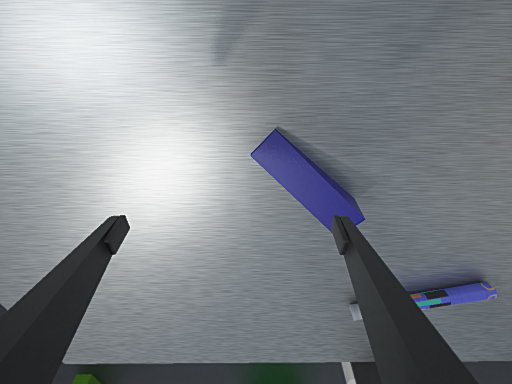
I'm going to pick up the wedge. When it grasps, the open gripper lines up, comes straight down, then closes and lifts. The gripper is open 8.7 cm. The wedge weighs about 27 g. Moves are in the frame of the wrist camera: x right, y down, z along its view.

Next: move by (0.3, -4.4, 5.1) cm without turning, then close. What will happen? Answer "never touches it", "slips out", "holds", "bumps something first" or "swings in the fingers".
never touches it
